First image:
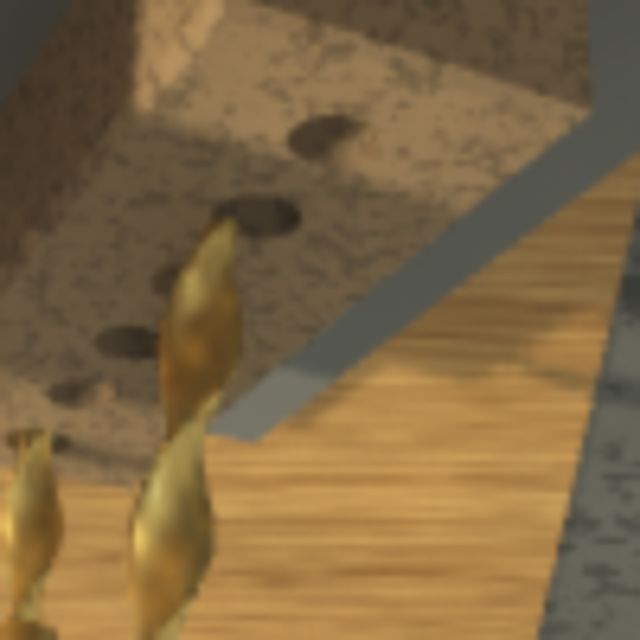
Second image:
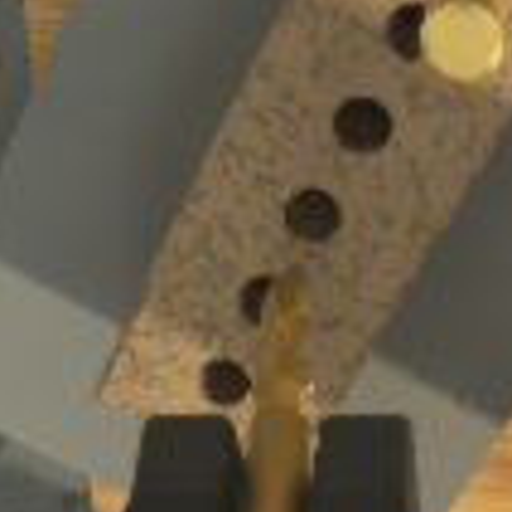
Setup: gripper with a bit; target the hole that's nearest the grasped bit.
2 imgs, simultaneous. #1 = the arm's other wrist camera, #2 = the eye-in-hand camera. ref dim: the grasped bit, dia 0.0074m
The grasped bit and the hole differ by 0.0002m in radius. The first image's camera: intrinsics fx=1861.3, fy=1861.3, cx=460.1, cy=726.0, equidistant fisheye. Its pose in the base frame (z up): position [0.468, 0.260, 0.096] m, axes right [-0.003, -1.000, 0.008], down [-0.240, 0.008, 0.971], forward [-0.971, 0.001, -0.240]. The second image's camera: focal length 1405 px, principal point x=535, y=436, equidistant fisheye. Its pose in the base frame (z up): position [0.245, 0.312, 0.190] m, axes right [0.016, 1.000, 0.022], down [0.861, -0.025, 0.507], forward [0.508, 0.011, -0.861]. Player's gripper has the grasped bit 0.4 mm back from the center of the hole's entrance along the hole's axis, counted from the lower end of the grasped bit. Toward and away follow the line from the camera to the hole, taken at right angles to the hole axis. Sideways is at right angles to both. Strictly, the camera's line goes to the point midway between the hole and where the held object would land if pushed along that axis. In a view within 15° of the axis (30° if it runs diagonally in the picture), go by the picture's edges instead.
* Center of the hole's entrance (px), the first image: x=257, y=217
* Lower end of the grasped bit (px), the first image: x=218, y=235
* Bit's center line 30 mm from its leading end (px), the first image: x=169, y=553
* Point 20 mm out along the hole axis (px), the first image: x=249, y=426
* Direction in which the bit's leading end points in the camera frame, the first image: [0.09, -0.97, 0.23]
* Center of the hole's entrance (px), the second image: x=266, y=301
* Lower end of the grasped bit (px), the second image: x=290, y=286
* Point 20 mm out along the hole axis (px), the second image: x=243, y=369
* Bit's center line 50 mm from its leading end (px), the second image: x=276, y=476
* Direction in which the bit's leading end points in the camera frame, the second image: [-0.12, -0.49, 0.86]
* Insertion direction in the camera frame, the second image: [-0.02, -0.51, 0.86]
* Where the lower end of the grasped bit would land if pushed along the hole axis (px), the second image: x=291, y=285
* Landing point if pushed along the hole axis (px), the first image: x=218, y=231

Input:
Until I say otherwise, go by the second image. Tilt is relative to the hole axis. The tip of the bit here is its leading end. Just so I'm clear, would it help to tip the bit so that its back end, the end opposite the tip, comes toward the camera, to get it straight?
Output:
No

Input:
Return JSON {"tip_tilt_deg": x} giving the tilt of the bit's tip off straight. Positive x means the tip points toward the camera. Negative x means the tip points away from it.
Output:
{"tip_tilt_deg": -3}

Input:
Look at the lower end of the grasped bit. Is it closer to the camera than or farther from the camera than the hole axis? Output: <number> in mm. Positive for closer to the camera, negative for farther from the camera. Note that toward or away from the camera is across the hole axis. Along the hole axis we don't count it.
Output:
+3.6

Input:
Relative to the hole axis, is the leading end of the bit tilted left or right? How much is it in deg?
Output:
Left, 5°

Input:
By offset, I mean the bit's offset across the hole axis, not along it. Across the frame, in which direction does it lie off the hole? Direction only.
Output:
right

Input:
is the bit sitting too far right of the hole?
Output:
yes
